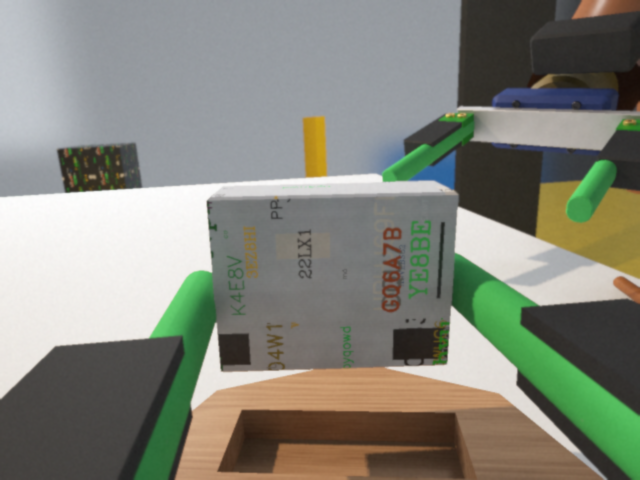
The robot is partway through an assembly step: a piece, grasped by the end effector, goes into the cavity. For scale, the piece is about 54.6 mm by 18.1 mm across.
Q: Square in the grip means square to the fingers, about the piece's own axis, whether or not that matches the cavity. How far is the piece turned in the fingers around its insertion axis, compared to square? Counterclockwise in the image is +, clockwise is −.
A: -4°

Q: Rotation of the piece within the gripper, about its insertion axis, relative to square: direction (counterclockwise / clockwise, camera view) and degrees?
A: clockwise, 4°

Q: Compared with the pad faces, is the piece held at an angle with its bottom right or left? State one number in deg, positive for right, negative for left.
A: -1

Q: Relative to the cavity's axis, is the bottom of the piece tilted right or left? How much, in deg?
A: left, 1°

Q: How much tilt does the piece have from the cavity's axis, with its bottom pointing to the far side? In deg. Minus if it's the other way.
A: 0

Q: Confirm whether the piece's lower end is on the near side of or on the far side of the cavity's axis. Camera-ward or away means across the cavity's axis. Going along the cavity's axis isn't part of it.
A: far side

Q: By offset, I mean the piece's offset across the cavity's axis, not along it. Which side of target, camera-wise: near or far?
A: Far.

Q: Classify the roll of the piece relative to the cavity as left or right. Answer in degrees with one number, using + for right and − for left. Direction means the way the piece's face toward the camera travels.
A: 6

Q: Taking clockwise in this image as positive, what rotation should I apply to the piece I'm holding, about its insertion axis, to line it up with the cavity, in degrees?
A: +6°

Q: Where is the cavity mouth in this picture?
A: (345, 440)

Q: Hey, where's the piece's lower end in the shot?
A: (332, 351)

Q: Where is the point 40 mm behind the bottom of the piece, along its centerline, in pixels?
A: (330, 199)

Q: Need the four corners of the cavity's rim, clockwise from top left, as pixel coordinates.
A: (241, 409), (455, 412), (477, 479), (216, 472)

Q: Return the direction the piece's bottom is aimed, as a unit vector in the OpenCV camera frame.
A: [0.02, 0.96, 0.27]

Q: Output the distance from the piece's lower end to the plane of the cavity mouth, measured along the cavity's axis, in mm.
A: 21.1 mm

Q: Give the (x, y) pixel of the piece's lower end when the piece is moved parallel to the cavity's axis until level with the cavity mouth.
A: (335, 420)

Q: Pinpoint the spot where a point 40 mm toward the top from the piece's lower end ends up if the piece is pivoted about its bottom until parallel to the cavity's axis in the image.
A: (326, 199)

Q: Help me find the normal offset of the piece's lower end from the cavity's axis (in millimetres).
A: 8.0 mm
